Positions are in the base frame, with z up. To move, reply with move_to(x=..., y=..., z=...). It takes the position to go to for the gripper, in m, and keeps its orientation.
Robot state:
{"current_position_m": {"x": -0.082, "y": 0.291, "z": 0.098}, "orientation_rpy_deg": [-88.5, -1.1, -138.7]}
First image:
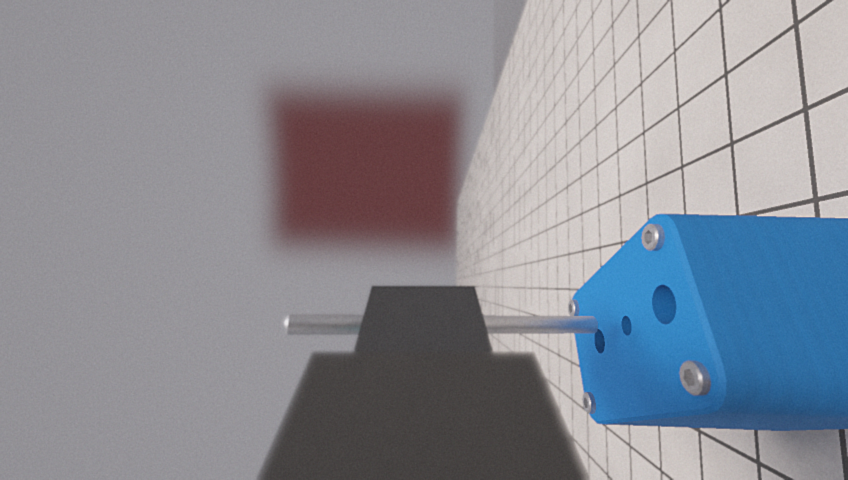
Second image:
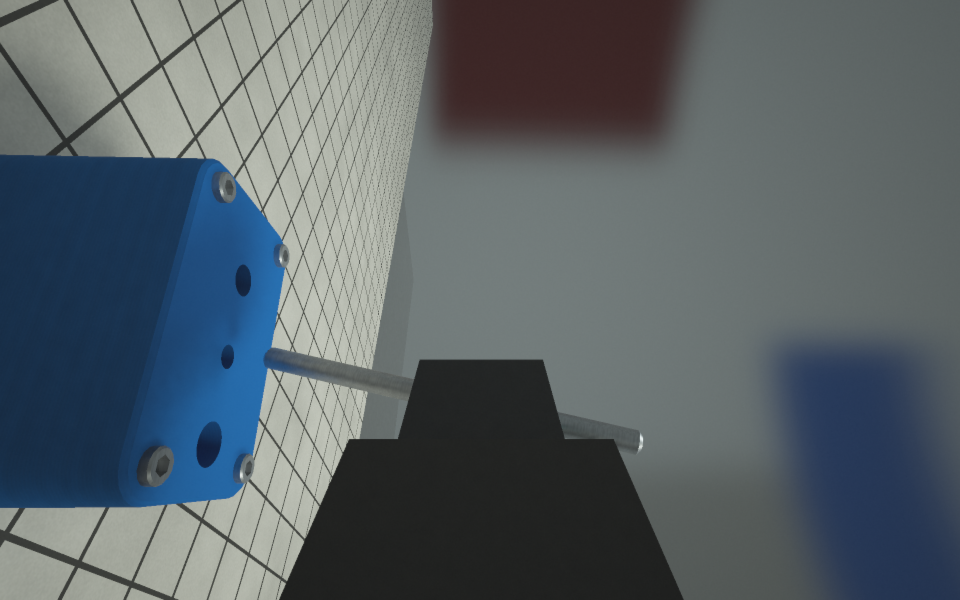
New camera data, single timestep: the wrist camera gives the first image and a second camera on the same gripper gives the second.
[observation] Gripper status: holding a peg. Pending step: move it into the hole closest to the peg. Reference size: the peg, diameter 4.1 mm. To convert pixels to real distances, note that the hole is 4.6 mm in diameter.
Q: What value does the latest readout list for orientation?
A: [-88.5, -1.1, -138.7]

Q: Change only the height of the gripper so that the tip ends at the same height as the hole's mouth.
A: move_to(x=-0.082, y=0.291, z=0.091)
